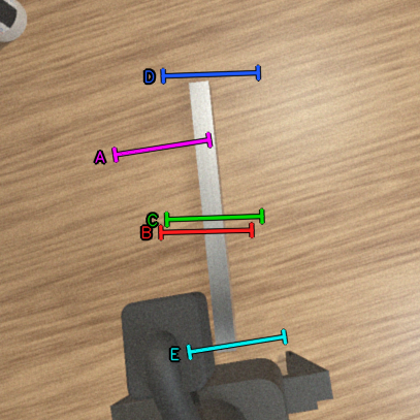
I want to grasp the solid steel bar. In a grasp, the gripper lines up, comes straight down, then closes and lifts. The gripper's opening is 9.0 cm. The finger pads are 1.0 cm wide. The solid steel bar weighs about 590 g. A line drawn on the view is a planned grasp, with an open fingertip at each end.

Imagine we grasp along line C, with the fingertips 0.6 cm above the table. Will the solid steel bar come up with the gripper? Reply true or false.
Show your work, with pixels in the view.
Open fingertips: [166, 219] and [261, 216]
Way in: clear.
The fingers overlap it by 1.1 cm from their tips.
Width at the pads: 1.8 cm
Once gripped, the pads press on it head-on.
Weight: about 590 g
Center of mass: [213, 215], 0.2 cm horizontally from the middle of where it's gripped
The pads can hold that.
Answer: true
